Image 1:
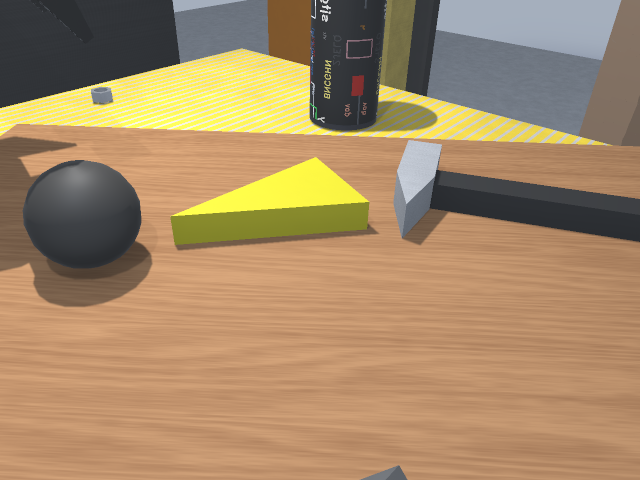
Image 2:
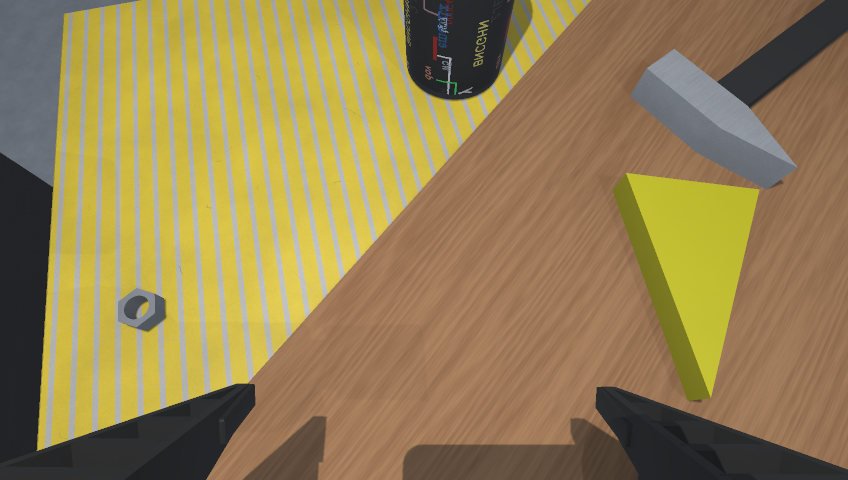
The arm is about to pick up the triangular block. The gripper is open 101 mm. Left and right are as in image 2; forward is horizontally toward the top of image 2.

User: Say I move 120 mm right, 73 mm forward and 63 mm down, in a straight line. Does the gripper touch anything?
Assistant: No.

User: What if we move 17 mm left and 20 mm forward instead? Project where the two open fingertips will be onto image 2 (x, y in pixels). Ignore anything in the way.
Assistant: (211, 327) and (533, 330)

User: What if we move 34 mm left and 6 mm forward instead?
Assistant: (146, 373) and (480, 376)

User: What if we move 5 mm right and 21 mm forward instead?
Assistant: (279, 324) and (600, 326)

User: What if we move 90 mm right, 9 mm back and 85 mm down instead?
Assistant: (512, 429) and (733, 431)

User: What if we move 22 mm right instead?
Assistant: (331, 394) and (671, 397)

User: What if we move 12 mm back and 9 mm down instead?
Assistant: (259, 438) and (591, 441)

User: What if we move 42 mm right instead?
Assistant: (395, 394) and (735, 397)
